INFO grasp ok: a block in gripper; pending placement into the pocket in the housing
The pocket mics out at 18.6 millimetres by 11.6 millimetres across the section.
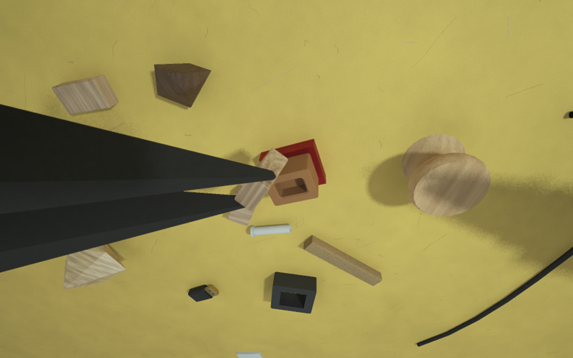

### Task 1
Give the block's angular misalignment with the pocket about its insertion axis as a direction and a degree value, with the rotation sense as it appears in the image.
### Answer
anticlockwise 40 deg
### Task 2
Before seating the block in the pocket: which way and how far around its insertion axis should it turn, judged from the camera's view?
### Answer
clockwise 40°
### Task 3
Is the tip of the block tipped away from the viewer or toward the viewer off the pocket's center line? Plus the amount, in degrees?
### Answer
3° away
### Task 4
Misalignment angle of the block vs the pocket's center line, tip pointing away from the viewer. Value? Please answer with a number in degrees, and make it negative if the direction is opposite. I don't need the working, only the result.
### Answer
3
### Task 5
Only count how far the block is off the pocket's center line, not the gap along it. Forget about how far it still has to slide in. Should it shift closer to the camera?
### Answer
No
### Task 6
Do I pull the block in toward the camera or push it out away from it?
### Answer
Push it out away from the camera, 23 mm.
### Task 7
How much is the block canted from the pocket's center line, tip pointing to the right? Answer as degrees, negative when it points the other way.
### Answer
12
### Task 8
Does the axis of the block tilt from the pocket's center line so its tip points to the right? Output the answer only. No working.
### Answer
yes
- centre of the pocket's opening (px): [290, 188]
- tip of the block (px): [272, 164]
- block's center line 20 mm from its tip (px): [258, 183]
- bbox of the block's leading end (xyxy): [257, 147, 288, 180]
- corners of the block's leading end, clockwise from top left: [272, 147], [288, 159], [272, 180], [257, 169]
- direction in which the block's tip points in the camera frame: [0.29, -0.50, 0.81]
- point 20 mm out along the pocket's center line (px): [287, 210]
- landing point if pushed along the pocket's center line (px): [274, 154]
